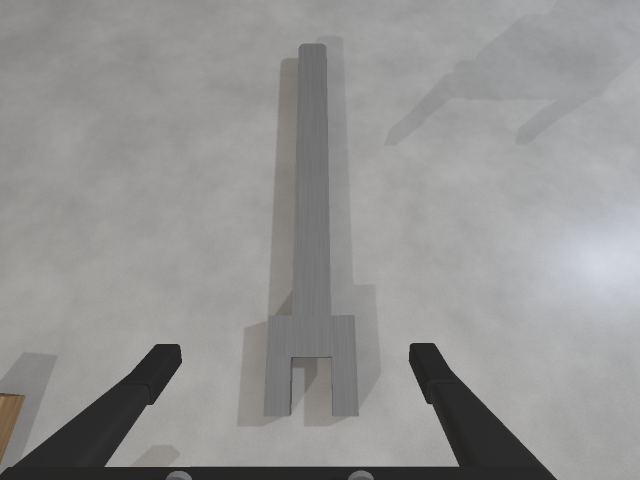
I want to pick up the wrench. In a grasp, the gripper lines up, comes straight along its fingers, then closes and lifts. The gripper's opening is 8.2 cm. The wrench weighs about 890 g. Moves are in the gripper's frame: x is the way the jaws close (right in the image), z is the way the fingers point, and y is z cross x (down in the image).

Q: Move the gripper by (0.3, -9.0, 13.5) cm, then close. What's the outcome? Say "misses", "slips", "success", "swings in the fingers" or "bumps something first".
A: misses
